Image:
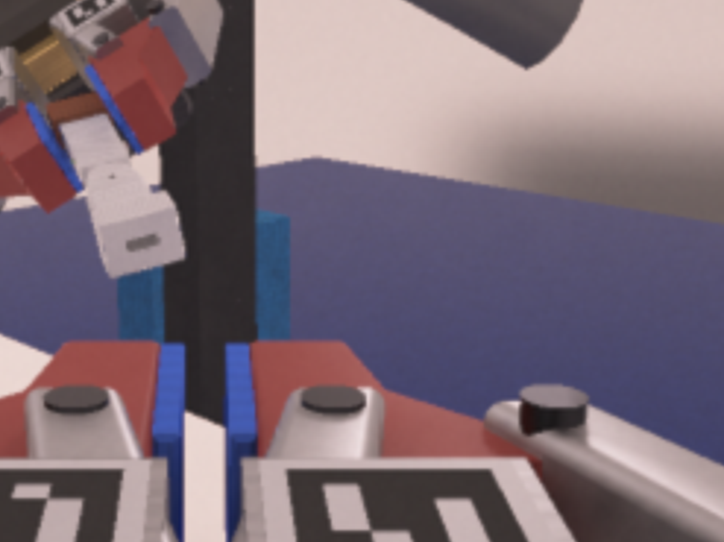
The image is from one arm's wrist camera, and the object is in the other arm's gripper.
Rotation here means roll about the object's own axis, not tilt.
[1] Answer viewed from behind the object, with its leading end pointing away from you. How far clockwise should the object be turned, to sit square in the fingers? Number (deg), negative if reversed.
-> 19
